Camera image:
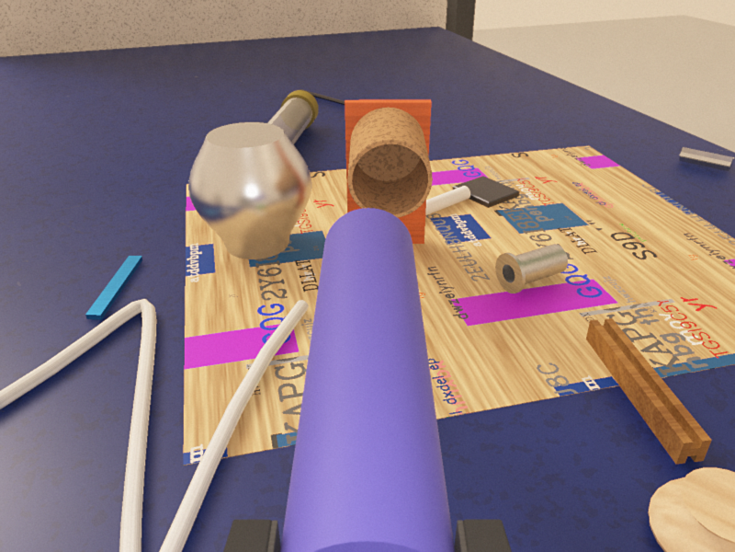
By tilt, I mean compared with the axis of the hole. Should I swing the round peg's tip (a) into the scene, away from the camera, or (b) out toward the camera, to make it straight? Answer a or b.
b

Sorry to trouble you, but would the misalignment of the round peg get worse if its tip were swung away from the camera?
Yes

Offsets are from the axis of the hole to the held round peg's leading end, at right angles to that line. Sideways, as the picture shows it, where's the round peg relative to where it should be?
Too far left

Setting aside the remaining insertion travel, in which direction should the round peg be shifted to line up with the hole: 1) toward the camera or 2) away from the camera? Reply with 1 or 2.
2

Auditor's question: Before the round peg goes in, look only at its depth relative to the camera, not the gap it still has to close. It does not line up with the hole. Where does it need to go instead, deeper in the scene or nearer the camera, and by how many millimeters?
Deeper in the scene, 7.4 mm

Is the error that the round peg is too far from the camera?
No
